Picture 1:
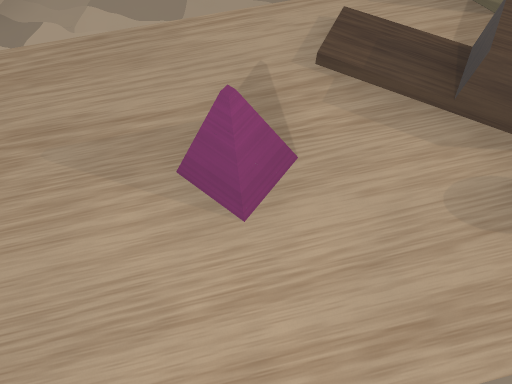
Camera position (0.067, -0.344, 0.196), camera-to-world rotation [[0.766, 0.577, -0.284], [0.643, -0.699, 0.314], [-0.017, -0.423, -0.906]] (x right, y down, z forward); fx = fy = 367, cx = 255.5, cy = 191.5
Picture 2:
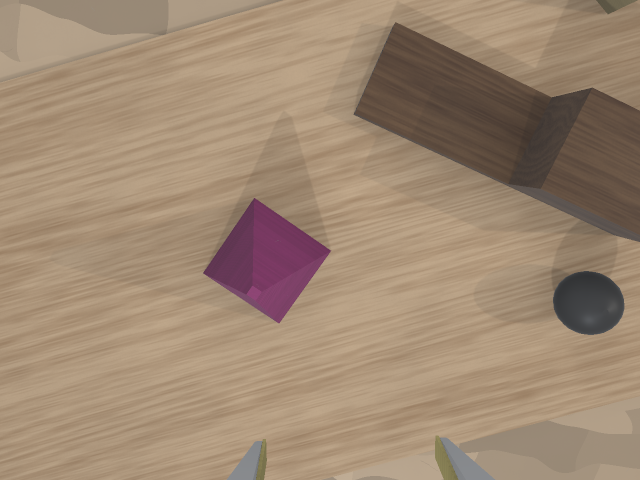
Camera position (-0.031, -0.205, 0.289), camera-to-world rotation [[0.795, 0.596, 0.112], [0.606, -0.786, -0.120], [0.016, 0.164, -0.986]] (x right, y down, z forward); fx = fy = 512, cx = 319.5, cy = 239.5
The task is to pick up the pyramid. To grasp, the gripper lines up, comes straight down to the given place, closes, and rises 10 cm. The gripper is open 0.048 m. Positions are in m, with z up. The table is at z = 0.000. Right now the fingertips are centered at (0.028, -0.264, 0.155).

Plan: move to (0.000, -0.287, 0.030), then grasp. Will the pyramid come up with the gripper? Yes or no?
No

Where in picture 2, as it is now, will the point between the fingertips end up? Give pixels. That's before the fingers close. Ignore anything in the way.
(264, 315)

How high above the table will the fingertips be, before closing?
0.030 m

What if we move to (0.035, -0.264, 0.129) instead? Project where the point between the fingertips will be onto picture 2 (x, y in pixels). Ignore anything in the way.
(361, 415)

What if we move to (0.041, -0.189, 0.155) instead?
(558, 271)

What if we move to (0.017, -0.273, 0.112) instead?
(303, 384)

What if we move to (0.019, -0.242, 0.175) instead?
(382, 408)
